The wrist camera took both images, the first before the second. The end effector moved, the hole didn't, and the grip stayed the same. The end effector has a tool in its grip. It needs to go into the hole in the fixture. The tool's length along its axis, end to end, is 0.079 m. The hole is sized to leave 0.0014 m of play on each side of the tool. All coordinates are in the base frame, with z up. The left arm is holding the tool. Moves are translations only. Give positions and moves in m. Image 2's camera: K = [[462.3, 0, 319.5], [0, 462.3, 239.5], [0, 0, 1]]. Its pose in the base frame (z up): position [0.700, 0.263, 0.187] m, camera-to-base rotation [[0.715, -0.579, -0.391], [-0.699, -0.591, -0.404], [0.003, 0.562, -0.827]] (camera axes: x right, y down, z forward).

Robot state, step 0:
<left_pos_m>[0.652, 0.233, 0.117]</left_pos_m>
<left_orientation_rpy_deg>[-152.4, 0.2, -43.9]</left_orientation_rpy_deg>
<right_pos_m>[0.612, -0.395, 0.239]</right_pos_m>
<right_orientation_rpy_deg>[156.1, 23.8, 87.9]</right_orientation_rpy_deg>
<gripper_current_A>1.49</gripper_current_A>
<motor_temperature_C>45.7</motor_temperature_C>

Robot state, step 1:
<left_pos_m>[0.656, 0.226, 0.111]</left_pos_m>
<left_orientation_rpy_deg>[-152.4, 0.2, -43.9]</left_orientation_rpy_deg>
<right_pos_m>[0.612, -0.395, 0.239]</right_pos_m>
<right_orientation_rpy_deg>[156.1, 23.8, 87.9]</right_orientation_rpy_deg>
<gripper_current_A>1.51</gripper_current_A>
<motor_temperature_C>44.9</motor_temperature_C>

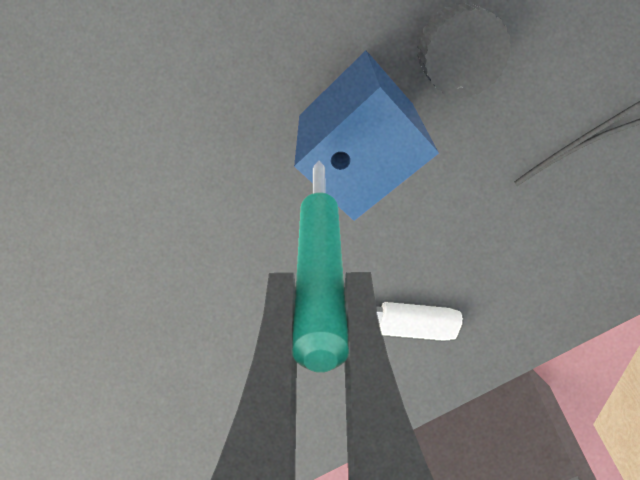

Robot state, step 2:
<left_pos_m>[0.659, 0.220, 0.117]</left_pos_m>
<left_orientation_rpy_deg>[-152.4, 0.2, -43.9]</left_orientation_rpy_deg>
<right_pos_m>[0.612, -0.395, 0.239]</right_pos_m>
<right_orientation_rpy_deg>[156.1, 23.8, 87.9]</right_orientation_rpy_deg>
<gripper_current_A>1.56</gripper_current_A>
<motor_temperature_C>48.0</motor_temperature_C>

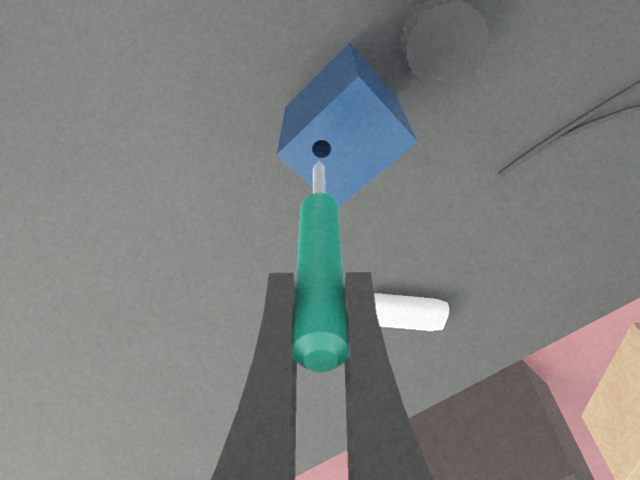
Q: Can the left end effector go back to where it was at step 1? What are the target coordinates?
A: [0.656, 0.226, 0.111]
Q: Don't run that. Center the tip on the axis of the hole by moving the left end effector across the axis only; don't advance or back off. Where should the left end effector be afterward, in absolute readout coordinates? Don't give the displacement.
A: [0.660, 0.220, 0.117]
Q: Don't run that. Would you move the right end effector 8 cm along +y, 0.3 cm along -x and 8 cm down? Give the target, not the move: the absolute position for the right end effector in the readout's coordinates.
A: [0.609, -0.315, 0.159]
